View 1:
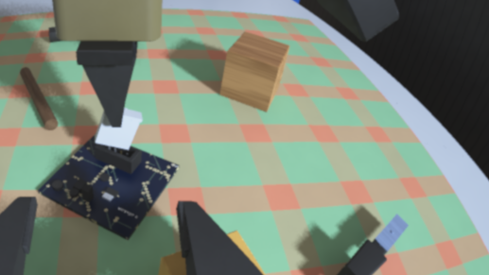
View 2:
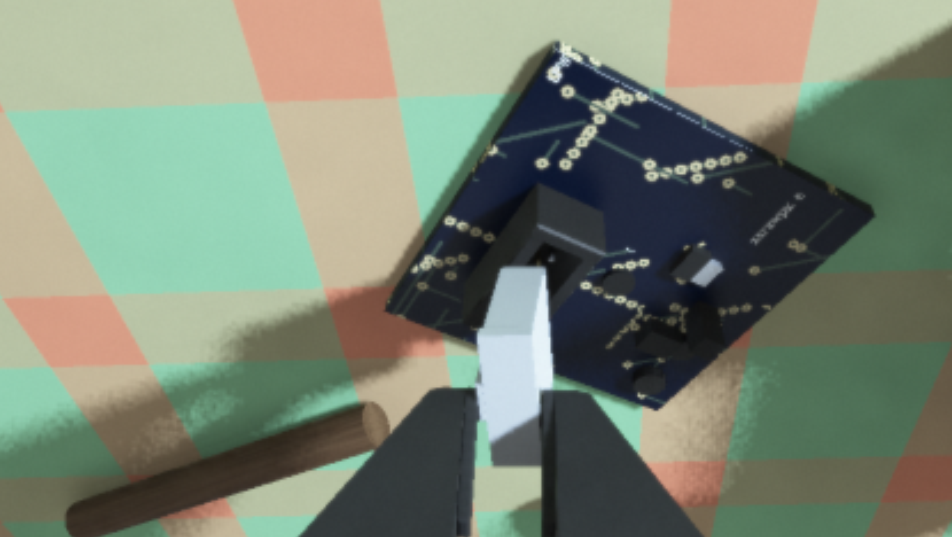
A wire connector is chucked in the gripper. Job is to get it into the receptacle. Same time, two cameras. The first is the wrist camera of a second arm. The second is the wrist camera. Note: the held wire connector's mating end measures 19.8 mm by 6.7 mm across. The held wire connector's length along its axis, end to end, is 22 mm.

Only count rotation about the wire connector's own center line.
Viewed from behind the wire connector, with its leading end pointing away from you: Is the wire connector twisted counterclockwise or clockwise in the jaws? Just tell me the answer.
counterclockwise
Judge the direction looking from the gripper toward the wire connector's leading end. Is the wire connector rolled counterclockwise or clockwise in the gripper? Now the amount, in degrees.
counterclockwise, 6 deg
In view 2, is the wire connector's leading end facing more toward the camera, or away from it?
away
